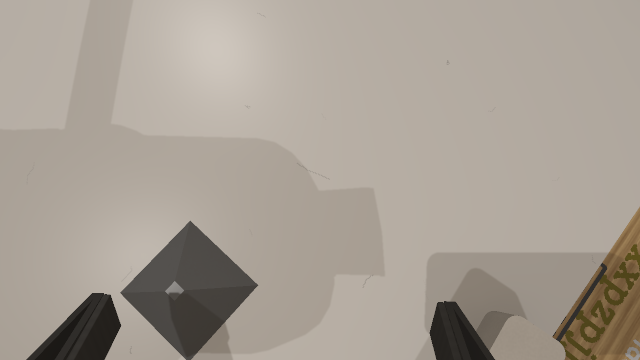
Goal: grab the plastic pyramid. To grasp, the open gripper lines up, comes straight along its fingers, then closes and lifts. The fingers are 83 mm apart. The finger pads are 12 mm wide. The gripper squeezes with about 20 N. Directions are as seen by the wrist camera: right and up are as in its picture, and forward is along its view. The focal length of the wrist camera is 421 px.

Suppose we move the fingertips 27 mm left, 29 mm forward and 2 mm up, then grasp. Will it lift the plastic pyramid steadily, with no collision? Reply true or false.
false
